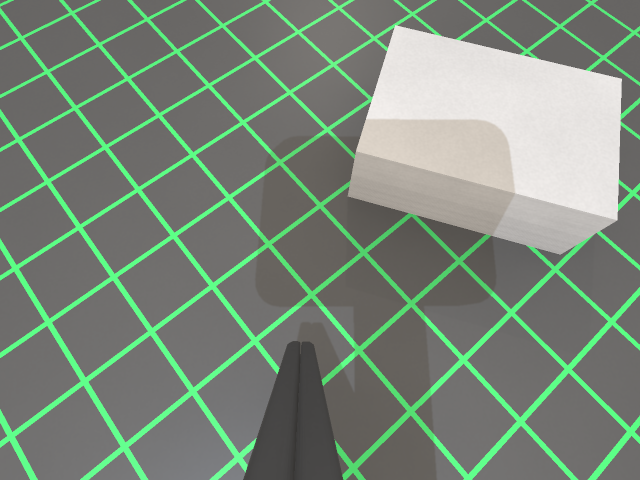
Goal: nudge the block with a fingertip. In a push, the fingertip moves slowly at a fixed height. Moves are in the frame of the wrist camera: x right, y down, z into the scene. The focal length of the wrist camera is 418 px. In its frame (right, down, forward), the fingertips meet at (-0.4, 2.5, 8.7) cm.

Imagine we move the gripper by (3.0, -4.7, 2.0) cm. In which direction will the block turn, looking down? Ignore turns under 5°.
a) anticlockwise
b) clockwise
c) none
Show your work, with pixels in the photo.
The push goes from (300, 359) to (420, 152).
In the photo, it goes mostly up.
The center of mass is at (478, 140).
The push's line passes left of the center of mass.
Pushing up, left of the center of mass, turns it clockwise.
Answer: b

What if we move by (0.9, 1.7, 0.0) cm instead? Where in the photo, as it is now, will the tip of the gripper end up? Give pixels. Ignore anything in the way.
(344, 441)
